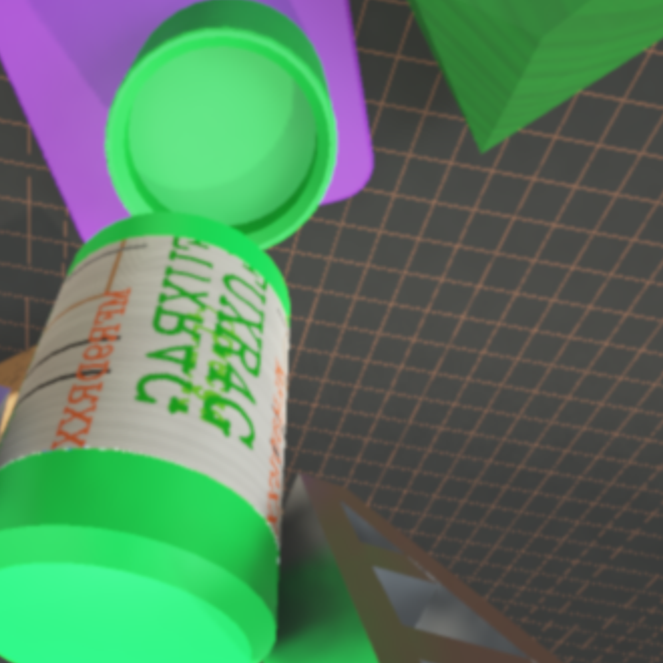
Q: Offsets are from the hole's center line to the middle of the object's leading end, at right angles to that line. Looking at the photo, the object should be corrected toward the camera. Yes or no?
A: Yes
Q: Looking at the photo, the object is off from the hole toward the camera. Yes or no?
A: No
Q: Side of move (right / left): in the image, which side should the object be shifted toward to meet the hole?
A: Right
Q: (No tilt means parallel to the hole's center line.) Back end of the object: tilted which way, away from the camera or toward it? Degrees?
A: Away from the camera, 7°
